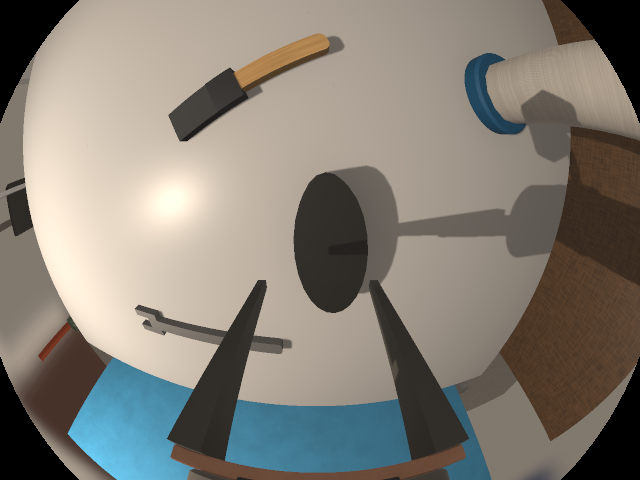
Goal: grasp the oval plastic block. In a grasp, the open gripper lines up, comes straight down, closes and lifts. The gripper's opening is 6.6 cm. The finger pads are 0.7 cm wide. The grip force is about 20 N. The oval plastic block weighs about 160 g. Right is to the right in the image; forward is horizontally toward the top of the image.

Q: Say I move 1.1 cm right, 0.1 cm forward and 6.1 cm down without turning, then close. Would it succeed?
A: Yes

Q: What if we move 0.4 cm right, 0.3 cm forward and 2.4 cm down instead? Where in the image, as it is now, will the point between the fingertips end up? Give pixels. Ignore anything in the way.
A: (323, 262)

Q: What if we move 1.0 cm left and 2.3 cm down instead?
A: (303, 266)

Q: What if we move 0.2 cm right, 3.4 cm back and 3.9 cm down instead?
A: (320, 290)

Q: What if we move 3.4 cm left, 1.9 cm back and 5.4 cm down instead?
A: (280, 266)
